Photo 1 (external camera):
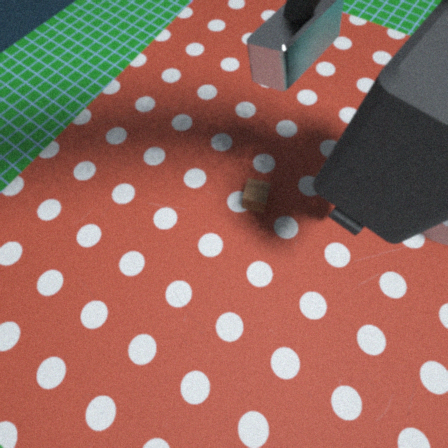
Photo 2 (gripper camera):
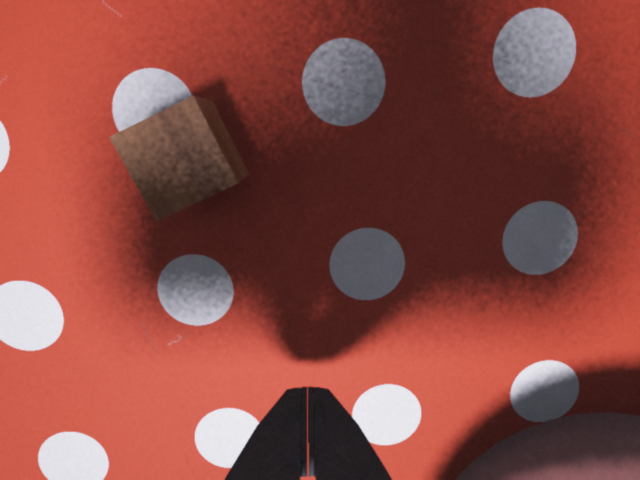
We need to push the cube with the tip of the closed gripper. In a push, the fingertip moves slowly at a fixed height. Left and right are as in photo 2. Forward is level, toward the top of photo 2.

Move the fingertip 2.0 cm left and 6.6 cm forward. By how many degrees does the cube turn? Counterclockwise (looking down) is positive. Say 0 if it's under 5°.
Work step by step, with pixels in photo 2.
The push goes from (307, 393) to (217, 140).
In photo 2, it goes mostly up.
The center of mass is at (186, 157).
The push's line passes right of the center of mass.
Pushing up, right of the center of mass, turns it counterclockwise.
Answer: 27

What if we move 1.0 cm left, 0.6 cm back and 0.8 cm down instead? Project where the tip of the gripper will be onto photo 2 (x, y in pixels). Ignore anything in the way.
(273, 396)

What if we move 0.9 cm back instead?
(307, 424)

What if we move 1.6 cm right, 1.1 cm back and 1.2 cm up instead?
(371, 460)
